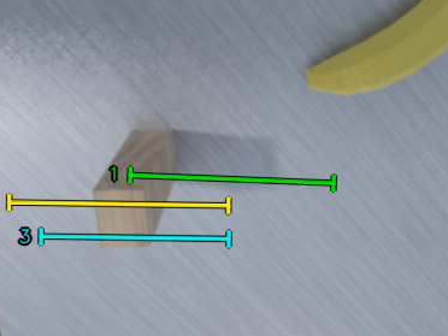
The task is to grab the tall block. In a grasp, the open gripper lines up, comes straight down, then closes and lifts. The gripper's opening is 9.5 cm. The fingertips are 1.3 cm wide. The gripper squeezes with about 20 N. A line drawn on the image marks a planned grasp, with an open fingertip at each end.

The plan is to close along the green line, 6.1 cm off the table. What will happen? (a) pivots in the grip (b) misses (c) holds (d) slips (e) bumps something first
e
